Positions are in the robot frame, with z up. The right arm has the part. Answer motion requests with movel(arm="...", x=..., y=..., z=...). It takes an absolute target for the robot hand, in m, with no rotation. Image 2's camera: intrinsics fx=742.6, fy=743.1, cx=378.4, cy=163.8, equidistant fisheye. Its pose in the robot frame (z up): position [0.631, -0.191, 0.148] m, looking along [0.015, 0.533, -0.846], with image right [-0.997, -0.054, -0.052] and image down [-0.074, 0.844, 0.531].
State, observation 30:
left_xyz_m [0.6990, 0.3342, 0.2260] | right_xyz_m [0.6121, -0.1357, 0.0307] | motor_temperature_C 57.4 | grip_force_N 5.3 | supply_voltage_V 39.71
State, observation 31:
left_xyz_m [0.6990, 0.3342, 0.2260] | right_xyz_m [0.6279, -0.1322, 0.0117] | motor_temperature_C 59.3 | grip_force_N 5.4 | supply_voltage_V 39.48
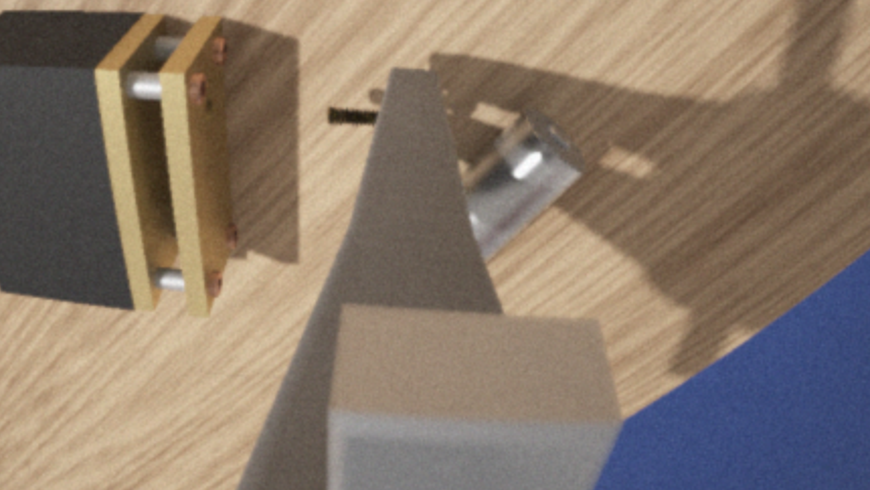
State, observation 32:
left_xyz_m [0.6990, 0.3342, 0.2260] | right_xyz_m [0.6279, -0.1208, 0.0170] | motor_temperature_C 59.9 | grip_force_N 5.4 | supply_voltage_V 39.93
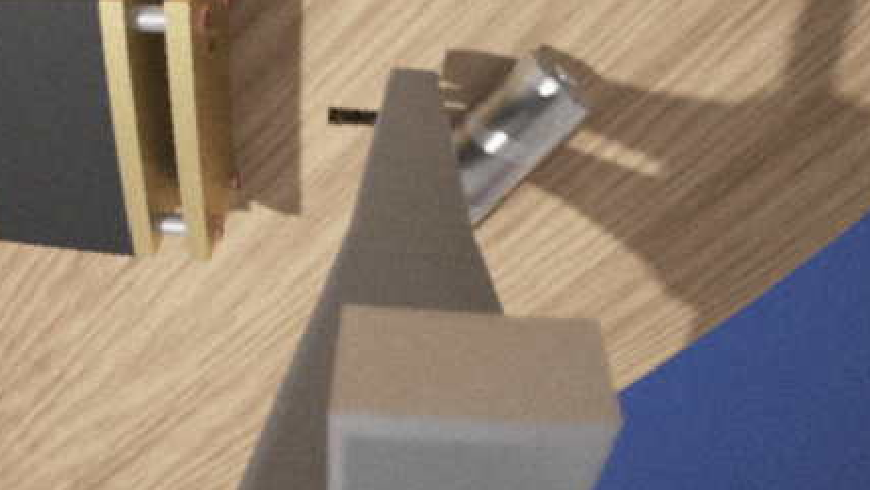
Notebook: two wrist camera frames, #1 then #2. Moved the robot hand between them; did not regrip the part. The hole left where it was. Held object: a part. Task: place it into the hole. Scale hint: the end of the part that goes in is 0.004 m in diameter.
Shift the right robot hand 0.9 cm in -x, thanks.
movel(arm="right", x=0.6189, y=-0.1208, z=0.0170)

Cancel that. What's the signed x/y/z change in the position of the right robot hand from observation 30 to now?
[0.0158, 0.0149, -0.0137]
